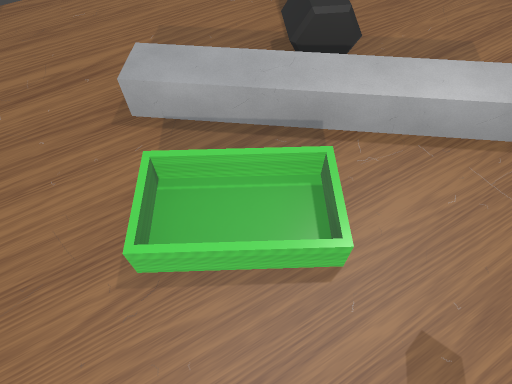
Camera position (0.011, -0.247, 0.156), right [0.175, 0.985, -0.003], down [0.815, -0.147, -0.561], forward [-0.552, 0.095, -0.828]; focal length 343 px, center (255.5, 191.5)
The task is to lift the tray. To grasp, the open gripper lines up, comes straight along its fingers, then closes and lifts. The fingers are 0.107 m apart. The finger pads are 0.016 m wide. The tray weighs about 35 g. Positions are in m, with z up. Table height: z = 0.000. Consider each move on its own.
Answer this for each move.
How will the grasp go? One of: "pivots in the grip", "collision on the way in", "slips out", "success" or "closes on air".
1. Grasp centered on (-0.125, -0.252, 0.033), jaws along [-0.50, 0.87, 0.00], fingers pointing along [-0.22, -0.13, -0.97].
closes on air
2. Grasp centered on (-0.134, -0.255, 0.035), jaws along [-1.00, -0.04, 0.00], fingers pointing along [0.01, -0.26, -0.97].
closes on air
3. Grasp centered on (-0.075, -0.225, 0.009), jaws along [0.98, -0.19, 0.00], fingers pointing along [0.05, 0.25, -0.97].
success
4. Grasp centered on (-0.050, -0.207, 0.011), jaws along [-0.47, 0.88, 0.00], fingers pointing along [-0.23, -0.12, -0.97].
slips out
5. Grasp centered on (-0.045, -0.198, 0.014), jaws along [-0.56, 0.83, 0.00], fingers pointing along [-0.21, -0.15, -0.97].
slips out
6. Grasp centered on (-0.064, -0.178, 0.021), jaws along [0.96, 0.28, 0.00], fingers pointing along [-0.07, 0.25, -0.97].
slips out
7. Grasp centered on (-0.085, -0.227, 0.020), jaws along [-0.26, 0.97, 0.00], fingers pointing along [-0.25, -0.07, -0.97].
collision on the way in
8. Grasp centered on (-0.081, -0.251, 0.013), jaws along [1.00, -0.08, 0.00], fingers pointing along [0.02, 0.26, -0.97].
success
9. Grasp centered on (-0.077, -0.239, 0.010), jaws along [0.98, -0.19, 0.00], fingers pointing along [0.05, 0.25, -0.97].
success
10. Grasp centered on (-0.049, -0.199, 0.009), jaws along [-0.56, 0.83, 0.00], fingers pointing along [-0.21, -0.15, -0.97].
slips out
